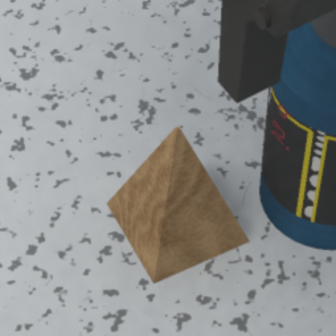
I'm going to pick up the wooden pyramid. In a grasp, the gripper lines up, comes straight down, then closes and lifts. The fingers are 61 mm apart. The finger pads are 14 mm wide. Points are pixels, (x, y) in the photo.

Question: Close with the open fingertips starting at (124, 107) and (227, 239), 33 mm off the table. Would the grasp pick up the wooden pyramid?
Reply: Yes.
